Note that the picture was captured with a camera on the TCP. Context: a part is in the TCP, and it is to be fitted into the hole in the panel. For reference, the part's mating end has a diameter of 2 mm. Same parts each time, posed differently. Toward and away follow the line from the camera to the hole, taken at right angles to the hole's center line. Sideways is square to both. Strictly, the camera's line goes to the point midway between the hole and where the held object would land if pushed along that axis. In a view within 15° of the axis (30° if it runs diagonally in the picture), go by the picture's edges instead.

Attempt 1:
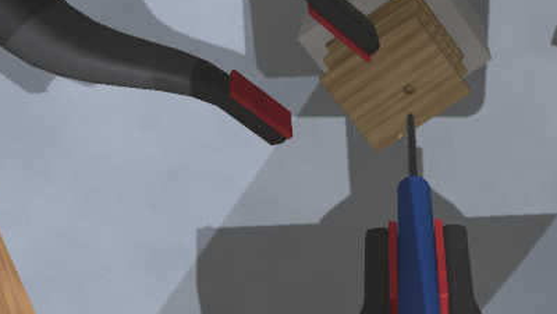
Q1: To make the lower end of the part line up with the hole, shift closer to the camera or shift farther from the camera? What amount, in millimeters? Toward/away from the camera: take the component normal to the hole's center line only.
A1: 0 mm

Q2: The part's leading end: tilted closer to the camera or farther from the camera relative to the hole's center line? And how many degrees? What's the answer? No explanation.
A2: 0°

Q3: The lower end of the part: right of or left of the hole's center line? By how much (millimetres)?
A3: 0 mm
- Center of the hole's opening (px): (409, 90)
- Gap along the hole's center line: 14 mm

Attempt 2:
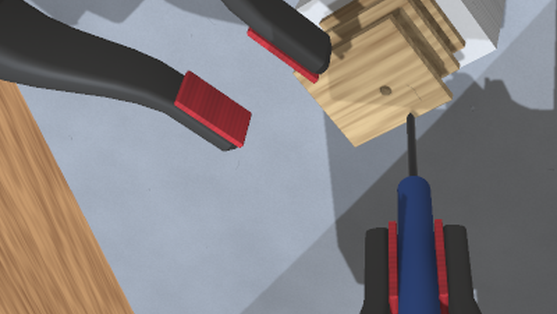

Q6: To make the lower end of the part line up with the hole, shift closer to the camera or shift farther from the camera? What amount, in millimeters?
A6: Closer, 3 mm

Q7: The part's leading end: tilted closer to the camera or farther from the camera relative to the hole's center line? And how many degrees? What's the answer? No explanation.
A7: Farther, 13°

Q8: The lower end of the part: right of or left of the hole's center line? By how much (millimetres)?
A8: Right, 7 mm
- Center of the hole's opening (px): (385, 91)
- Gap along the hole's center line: 1 mm

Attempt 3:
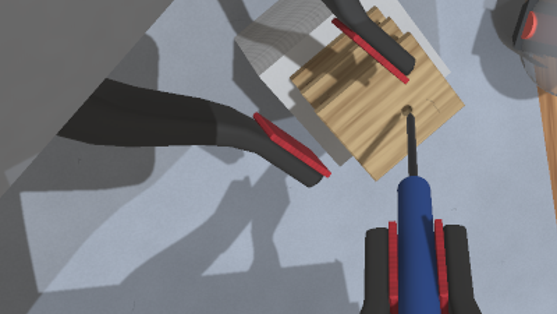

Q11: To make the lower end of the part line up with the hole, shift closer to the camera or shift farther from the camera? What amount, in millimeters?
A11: Farther, 3 mm

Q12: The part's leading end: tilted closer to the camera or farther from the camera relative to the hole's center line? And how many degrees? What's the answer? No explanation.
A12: Farther, 12°

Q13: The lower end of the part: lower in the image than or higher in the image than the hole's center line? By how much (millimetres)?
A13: 0 mm
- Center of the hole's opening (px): (407, 111)
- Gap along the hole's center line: 6 mm

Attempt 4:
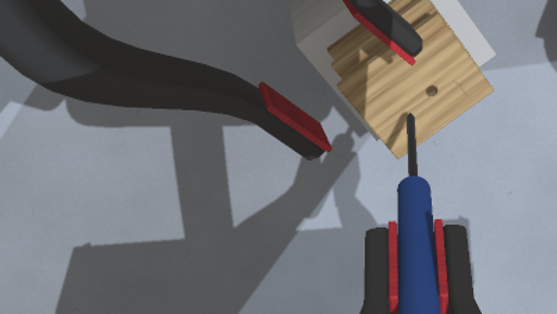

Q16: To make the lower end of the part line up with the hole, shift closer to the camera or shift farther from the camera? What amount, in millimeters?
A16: Closer, 1 mm

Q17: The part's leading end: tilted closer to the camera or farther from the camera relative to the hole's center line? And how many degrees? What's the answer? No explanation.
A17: Farther, 4°

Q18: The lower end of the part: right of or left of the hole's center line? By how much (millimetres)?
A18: Left, 7 mm
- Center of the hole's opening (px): (432, 91)
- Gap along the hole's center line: 4 mm

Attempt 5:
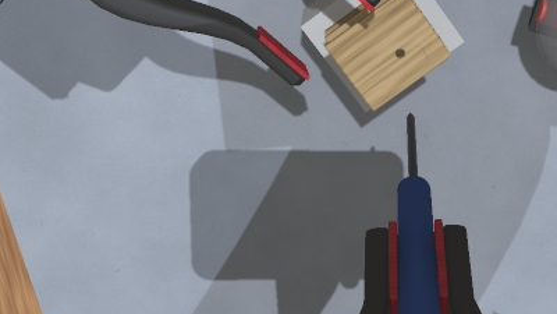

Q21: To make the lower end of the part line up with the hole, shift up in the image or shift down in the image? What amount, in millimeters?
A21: Up, 2 mm

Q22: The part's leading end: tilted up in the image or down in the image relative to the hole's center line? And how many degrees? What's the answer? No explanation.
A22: Up, 9°

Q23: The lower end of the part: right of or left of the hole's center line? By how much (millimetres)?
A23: Left, 2 mm
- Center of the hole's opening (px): (400, 53)

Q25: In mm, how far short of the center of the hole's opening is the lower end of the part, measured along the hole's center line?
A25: Hard to tell from nearly end-on: about 41 to 69 mm. A side view would help.

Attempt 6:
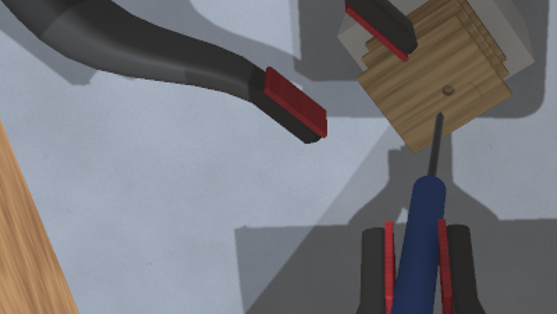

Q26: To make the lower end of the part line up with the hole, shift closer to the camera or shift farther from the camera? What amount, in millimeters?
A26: Closer, 1 mm

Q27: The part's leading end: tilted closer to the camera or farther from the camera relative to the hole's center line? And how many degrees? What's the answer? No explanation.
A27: 0°

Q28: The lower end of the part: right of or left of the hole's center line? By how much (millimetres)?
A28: Left, 2 mm
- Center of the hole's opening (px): (448, 91)
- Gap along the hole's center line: 10 mm

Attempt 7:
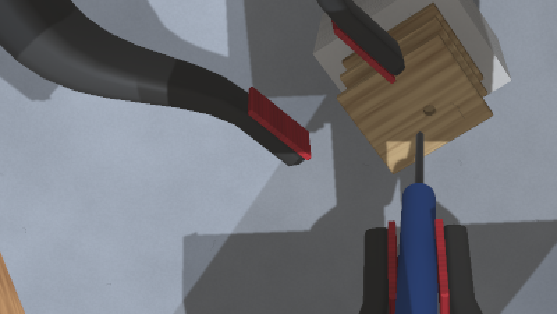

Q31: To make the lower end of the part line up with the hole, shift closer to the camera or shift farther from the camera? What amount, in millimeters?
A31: Closer, 2 mm

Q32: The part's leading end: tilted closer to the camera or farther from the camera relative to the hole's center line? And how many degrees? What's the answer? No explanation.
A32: Farther, 5°

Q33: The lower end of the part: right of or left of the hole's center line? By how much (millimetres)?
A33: Left, 3 mm
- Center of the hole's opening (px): (429, 111)
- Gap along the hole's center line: 6 mm

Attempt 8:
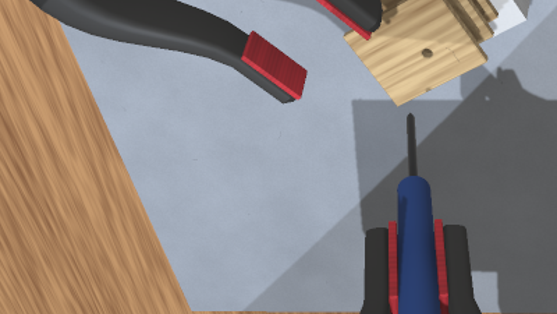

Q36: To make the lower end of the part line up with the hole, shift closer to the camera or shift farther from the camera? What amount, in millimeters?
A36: 0 mm

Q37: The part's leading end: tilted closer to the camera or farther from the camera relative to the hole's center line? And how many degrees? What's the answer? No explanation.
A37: Farther, 13°

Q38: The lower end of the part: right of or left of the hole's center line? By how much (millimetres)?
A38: Right, 1 mm
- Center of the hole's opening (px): (426, 54)
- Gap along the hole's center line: 27 mm
